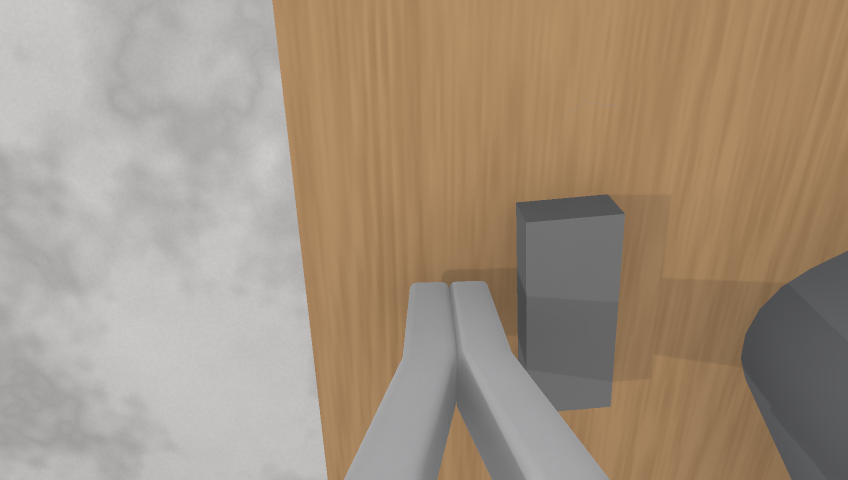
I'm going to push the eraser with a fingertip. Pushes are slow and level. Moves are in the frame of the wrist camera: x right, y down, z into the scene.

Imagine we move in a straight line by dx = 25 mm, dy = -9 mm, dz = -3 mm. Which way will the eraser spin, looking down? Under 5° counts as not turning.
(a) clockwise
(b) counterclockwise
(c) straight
a

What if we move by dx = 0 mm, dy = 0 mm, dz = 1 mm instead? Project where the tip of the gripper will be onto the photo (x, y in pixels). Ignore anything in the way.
(448, 311)
